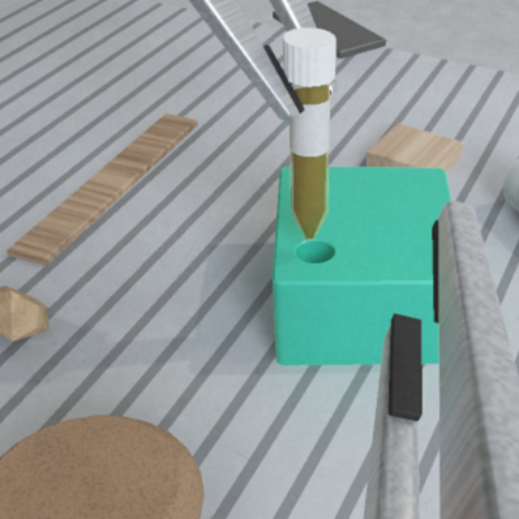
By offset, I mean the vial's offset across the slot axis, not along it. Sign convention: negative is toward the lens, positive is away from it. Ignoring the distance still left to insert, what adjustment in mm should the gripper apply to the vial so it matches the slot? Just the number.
3
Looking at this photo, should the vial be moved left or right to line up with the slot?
It should be moved right.
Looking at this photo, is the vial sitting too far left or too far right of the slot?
It's sitting too far left.
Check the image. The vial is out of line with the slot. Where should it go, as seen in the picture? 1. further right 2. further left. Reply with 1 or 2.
1
